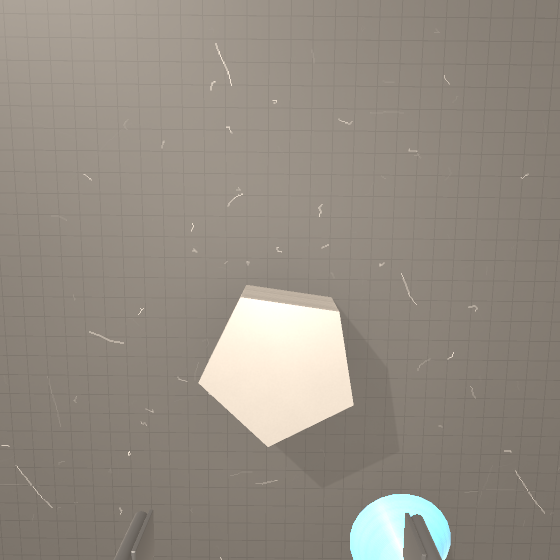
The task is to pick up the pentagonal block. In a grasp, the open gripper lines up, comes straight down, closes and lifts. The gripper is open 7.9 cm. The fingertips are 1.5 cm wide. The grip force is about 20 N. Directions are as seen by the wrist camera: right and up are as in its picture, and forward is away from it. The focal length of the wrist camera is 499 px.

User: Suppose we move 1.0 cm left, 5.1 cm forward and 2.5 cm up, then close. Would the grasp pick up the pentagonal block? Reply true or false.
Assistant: false

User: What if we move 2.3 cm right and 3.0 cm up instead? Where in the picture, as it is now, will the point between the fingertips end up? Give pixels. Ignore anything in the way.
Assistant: (350, 439)

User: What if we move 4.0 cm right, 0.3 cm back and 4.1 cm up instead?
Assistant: (407, 407)

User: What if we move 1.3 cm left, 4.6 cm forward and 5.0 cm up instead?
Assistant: (246, 354)

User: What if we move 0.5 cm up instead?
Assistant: (278, 516)
